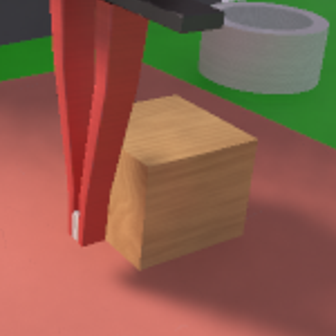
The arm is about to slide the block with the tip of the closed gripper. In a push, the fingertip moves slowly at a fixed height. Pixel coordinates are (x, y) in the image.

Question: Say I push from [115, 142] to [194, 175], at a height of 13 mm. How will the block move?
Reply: It slides, and turns clockwise by about 35° (seen from above).

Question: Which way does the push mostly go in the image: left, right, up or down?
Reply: right
